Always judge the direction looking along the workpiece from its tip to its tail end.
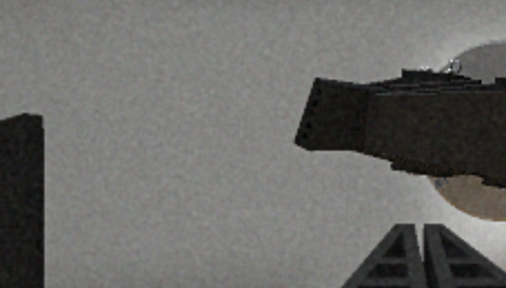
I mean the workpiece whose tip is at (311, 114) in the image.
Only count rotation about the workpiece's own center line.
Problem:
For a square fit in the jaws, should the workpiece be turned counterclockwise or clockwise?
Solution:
Counterclockwise

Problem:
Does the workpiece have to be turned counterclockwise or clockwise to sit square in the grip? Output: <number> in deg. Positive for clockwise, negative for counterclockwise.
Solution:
-15
